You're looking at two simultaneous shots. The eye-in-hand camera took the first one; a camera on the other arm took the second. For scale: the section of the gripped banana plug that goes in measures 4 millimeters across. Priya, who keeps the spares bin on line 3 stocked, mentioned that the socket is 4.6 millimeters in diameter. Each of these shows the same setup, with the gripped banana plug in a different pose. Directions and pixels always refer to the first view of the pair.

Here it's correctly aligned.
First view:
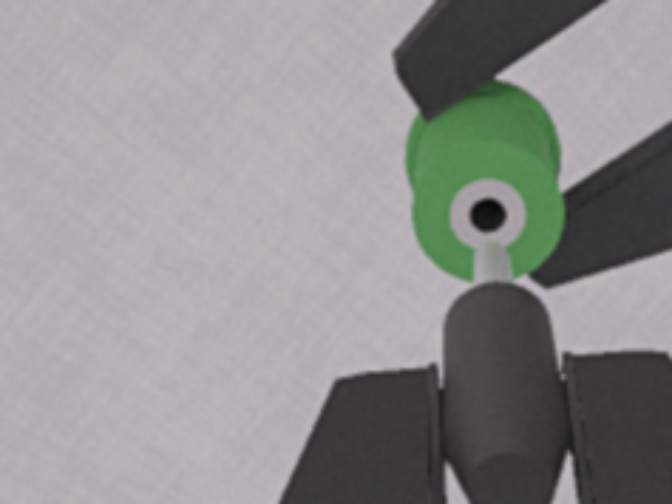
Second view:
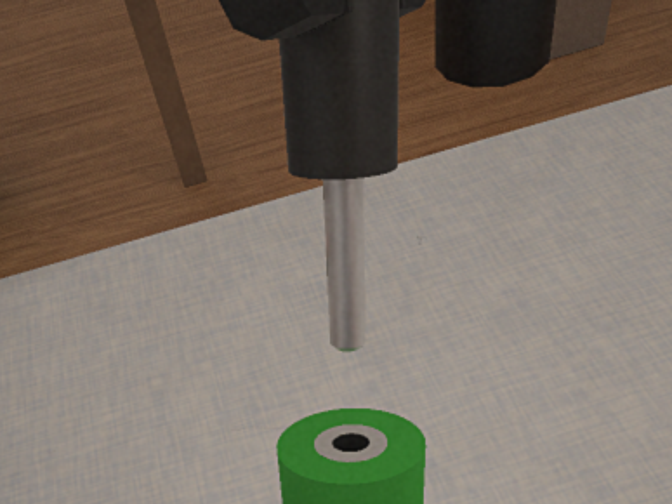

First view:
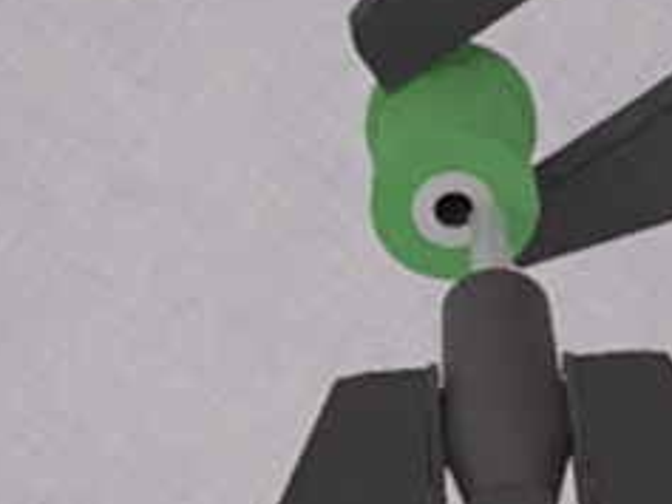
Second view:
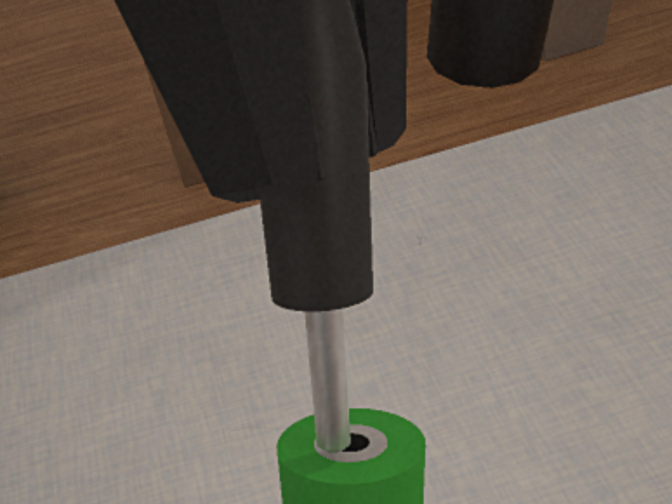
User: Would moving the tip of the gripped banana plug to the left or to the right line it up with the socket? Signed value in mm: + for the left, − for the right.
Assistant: +3.5
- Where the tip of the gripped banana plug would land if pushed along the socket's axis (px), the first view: x=487, y=211
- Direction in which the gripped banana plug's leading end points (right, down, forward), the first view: [-0.04, -0.60, 0.80]

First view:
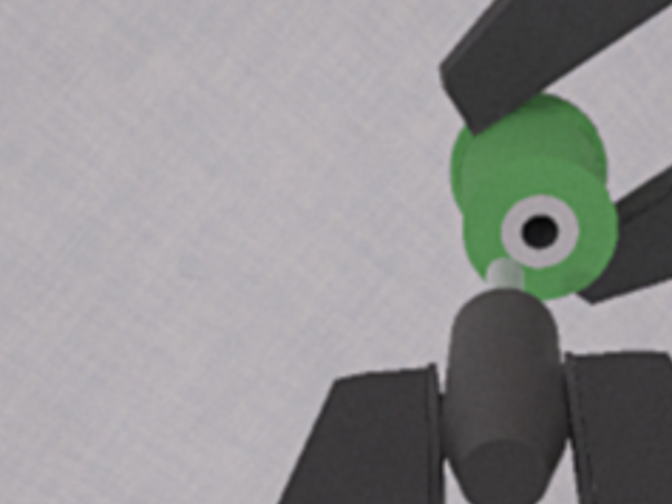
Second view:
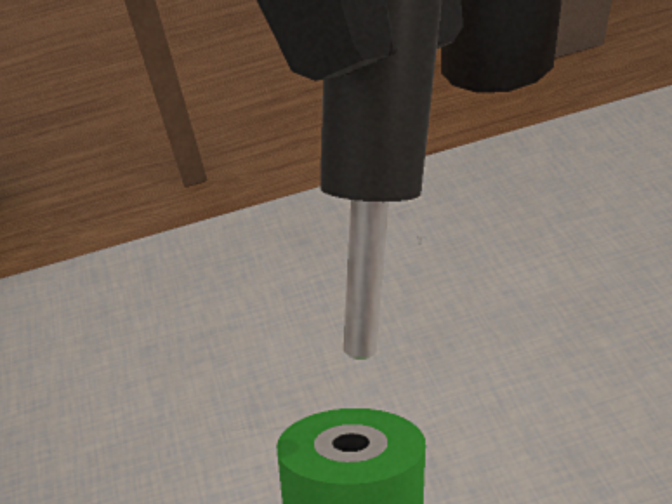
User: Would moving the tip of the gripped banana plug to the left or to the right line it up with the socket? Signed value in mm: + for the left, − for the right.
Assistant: -4.6
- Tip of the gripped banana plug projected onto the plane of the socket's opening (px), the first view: x=501, y=240
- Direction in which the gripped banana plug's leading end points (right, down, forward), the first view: [0.03, -0.41, 0.91]
